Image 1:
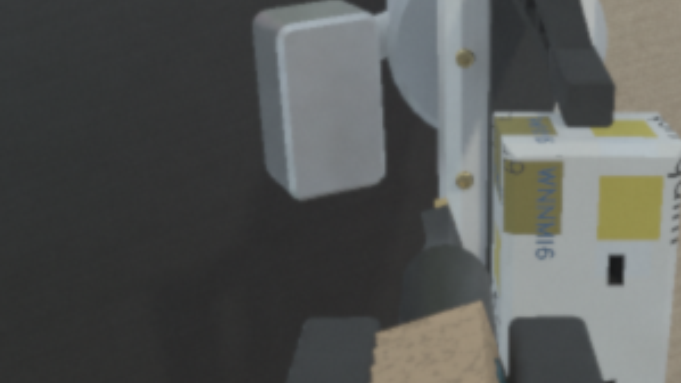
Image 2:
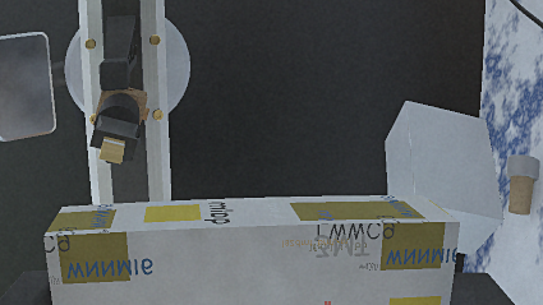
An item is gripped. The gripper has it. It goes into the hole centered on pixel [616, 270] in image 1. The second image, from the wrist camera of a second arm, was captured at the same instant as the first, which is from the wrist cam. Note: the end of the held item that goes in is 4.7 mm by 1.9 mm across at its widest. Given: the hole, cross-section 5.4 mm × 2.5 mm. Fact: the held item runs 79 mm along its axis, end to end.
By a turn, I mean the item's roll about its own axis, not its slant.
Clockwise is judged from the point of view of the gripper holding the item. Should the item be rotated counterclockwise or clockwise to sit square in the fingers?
Clockwise
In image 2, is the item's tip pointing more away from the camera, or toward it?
Toward
